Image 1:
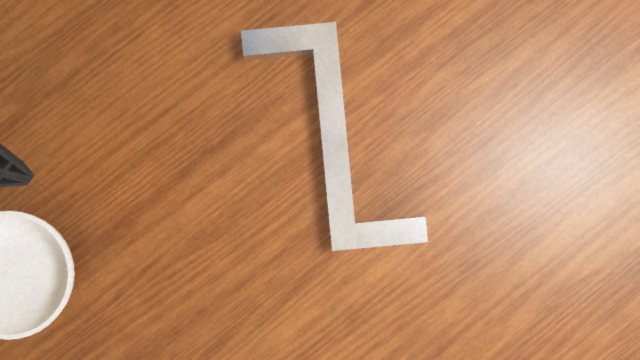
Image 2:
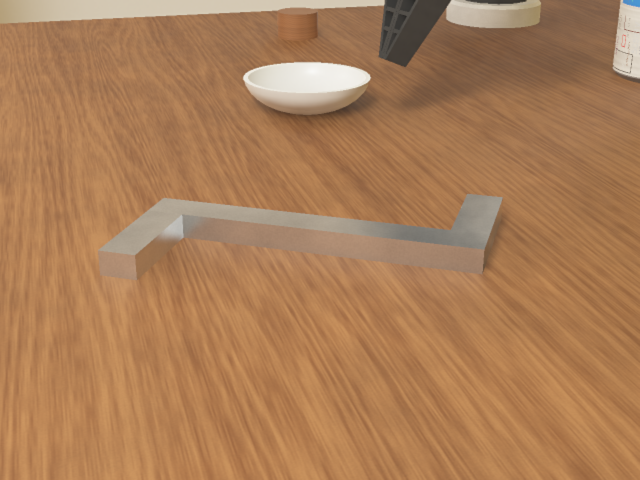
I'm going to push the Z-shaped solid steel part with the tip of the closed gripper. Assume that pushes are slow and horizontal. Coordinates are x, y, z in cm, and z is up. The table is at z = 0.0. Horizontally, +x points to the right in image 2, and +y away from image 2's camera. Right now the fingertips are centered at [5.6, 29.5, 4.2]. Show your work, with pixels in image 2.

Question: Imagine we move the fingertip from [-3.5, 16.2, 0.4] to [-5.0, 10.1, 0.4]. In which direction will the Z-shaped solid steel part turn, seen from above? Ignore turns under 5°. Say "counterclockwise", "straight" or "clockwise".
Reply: Center of mass: [313, 233]
Path: [227, 195] to [182, 243]
Looking along the push, its line passes 5.6 cm right of the center of mass.
Pushing on the right turns it counterclockwise.
Answer: counterclockwise
